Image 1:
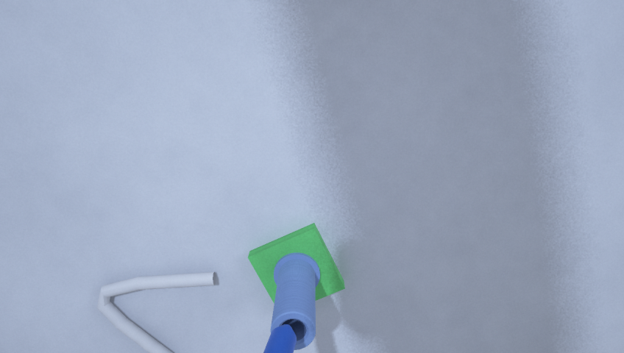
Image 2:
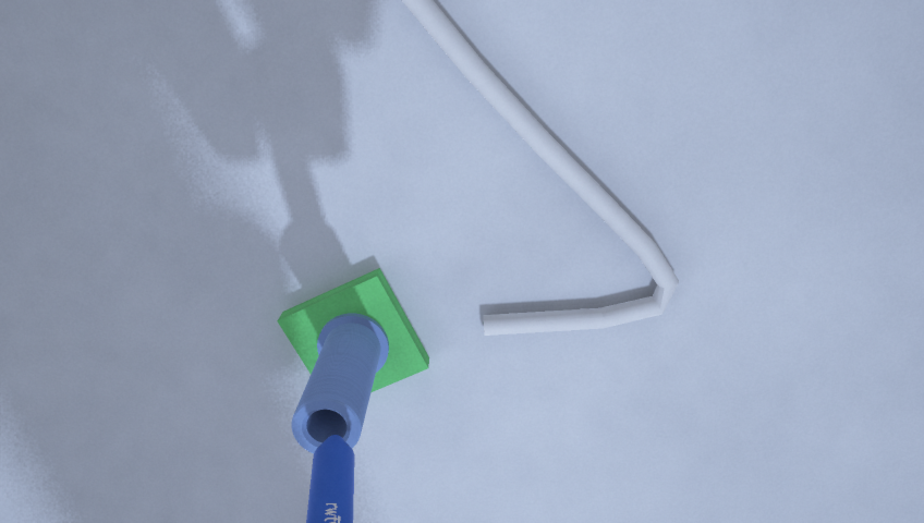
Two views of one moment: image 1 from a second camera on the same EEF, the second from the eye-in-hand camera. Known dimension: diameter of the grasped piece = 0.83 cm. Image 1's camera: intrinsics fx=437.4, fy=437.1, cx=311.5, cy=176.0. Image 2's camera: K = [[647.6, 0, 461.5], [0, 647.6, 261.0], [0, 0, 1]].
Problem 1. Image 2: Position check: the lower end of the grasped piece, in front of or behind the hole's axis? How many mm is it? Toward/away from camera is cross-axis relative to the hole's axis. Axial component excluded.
behind, 1 mm
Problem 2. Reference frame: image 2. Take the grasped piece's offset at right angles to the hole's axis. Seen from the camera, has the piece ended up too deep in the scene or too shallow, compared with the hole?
Too deep
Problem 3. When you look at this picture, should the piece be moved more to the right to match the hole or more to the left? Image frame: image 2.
left
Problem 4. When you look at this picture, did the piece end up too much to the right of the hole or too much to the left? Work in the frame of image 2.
right
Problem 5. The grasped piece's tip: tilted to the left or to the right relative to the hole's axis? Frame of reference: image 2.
left
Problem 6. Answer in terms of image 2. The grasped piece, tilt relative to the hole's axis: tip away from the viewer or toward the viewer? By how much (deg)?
toward, 1°
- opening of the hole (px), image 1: [293, 331]
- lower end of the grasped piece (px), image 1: [286, 329]
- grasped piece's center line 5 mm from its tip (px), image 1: [283, 338]
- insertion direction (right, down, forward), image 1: [0.00, -0.29, 0.96]
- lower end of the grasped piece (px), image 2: [334, 441]
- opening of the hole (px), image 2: [325, 428]
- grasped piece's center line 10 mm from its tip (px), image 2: [332, 474]
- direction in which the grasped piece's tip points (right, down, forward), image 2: [-0.14, -0.40, 0.91]
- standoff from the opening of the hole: 1 mm
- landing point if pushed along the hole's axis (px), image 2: [336, 437]
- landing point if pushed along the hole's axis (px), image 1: [286, 326]
